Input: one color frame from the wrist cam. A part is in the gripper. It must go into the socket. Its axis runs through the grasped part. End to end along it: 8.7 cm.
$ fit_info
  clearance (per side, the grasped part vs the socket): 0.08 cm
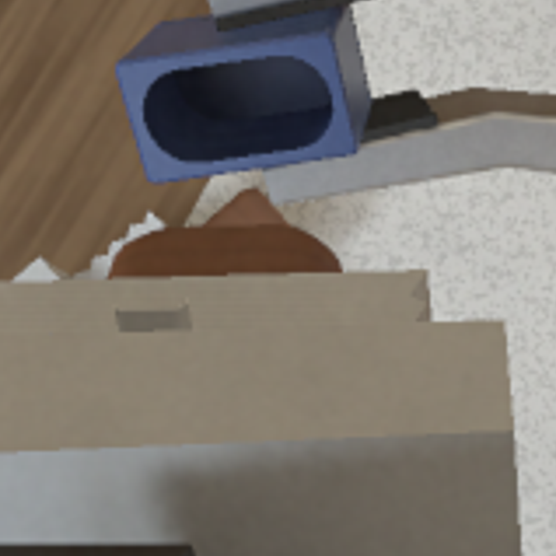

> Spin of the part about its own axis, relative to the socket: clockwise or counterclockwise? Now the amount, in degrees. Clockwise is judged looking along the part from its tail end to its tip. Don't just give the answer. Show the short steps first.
Across its tip, its midline runs from (136, 267) to (325, 262)
Matched to the socket, that would run from (139, 278) to (323, 251)
So it's rolled about 7° clockwise
So: 7° clockwise

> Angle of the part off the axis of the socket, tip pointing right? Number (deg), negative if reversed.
-1

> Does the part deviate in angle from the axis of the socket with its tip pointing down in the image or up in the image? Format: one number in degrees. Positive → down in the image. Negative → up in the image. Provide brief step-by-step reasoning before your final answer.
Tip at (231, 265)
30 mm back along its center line: (196, 440)
If it were straight, that would be at (177, 385)
The difference has a component of 57.5 px down in the image
At about 13.77 px/mm, that's 57.5 / 13.77 = 4.2 mm
Its tail end leans asin(4.2 / 30) = 8° that way, so its tip points up in the image
So: -8

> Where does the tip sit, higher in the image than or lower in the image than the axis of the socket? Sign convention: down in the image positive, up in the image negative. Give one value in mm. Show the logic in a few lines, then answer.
Tip at (231, 265), socket at (238, 109)
Gap along the axis ≈ 51.4 mm
Pushed straight in, it lands at (291, 133)
Its miss has a component of 25.7 px down in the image
Scale that way ≈ 9.63 px/mm
Offset = 25.7 / 9.63 = 2.7 mm
So: 2.7
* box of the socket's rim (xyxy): [143, 55, 333, 163]
